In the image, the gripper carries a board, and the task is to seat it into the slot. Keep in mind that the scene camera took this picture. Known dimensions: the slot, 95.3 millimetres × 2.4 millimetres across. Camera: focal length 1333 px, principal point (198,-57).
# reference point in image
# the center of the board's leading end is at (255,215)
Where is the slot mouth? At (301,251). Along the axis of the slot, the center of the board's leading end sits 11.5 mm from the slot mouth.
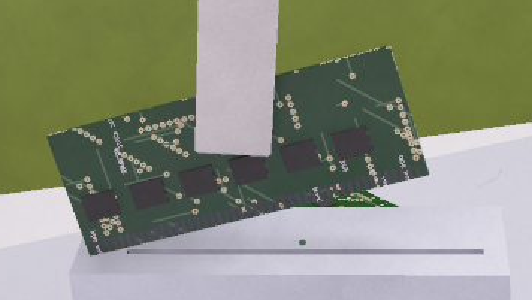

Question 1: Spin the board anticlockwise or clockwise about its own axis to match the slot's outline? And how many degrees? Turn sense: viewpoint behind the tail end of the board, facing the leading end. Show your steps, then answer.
Across its leading end, its midline runs from (98,253) to (420,176)
Matched to the slot, that would run from (99,252) to (420,177)
So it's rolled about 1° anticlockwise
So: clockwise, 1°
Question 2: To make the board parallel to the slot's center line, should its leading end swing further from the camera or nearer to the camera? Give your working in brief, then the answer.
Leading end at (255,215)
10 mm back along its center line: (243,181)
If it were straight, that would be at (252,183)
The difference has a component of 3.3 px further from the camera
At about 2.01 px/mm, that's 3.3 / 2.01 = 1.6 mm
Its tail end leans asin(1.6 / 10) = 9° that way, so its leading end points nearer to the camera
So: further
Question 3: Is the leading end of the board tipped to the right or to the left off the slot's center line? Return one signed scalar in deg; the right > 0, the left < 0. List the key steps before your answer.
Leading end at (255,215)
10 mm back along its center line: (243,181)
If it were straight, that would be at (252,183)
The difference has a component of 8.5 px to the left
At about 3.81 px/mm, that's 8.5 / 3.81 = 2.2 mm
Its tail end leans asin(2.2 / 10) = 13° that way, so its leading end points to the right
So: 13
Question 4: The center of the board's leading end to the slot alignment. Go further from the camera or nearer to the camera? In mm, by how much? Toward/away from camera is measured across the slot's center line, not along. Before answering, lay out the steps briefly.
Leading end at (255,215), slot at (301,251)
Gap along the axis ≈ 11.5 mm
Pushed straight in, it lands at (258,252)
Its miss has a component of 2.2 px further from the camera
Scale that way ≈ 2.16 px/mm
Offset = 2.2 / 2.16 = 1.0 mm
So: nearer, 1.0 mm
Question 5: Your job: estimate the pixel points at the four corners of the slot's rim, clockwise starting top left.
(133,249), (477,249), (477,254), (132,254)
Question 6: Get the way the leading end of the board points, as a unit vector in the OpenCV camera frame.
[0.31, 0.93, 0.18]
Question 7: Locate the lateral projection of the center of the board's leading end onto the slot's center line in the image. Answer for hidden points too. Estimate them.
(298,214)
